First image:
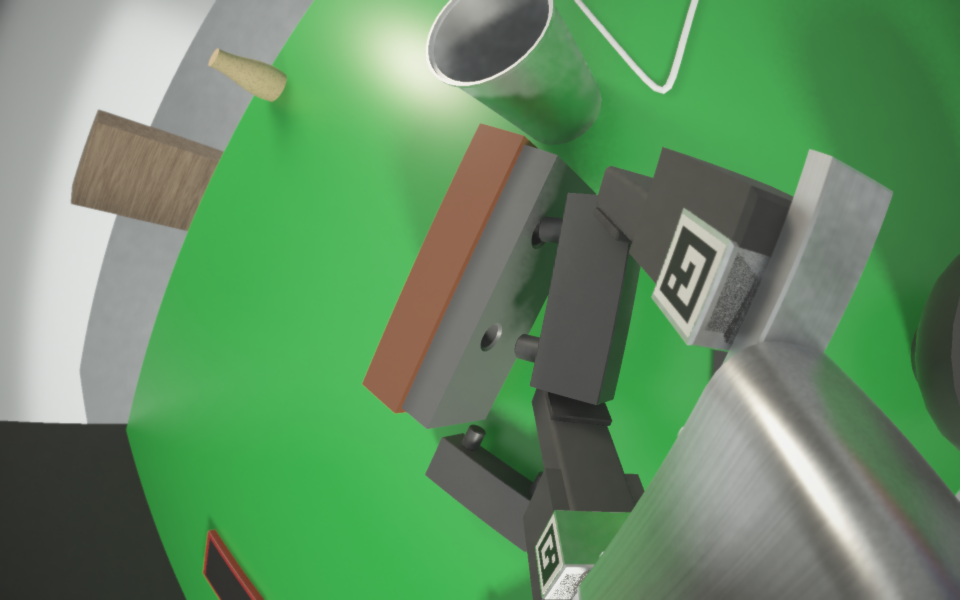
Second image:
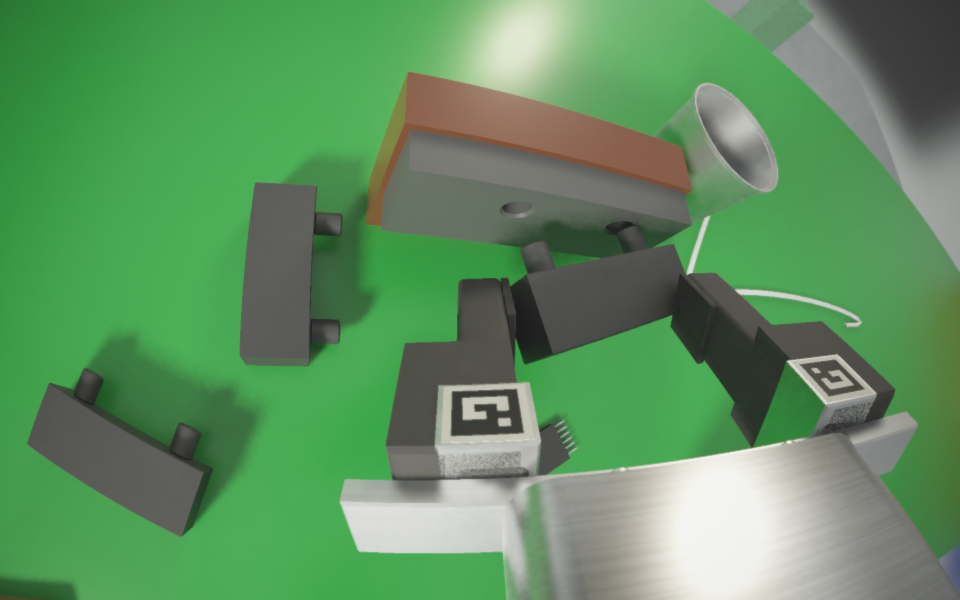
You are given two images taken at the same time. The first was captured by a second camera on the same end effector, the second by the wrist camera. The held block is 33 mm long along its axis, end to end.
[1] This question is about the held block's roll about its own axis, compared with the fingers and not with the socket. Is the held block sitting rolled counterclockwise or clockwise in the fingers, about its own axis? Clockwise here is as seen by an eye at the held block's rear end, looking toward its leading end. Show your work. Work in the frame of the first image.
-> Across its leading end, its midline runs from (517, 358) to (545, 217)
Square in the fingers, that would run from (530, 353) to (533, 215)
So it's rolled about 21° clockwise
=> Clockwise
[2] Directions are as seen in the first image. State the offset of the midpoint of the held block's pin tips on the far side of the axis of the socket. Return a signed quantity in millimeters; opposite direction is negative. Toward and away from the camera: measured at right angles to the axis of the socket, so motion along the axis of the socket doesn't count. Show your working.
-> The first image: leading end at (532, 287), socket at (516, 286)
The second image: leading end at (583, 236), socket at (571, 219)
Let g be the gap along the axis, d the offset away from the first image's camera, and s the offset downward in the first image
s ≈ -2.2 mm
In the first image it looks 4.8 mm out along the axis: 0.88 g + 0.48 d = 4.8
In the second image it looks 3.2 mm across the axis (right is positive): -0.64 d - 0.77 s = 3.2
Solving: g = 6.7 mm, d = -2.4 mm
=> -2.4
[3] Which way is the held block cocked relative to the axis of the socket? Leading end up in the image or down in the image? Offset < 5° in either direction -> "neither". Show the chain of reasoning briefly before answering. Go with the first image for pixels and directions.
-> Leading end at (532, 287)
30 mm back along its center line: (617, 302)
If it were straight, that would be at (608, 328)
The difference has a component of 27.2 px up in the image
At about 3.27 px/mm, that's 27.2 / 3.27 = 8.3 mm
Its rear end leans asin(8.3 / 30) = 16° that way, so its leading end points down in the image
=> Down
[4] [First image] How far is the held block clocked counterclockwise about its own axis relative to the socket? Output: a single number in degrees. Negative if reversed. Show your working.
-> Across its leading end, its midline runs from (517, 358) to (545, 217)
Matched to the socket, that would run from (517, 358) to (546, 217)
So it's rolled about 1° counterclockwise
=> 1
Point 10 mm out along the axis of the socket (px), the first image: (539, 298)
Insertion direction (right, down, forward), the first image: [-0.73, -0.43, 0.53]
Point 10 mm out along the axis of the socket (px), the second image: (575, 247)
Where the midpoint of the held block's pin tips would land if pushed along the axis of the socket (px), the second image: (581, 217)
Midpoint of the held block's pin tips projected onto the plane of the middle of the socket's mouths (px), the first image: (516, 278)
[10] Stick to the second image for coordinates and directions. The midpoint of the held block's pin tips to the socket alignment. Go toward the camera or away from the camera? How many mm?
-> Away, 0.2 mm
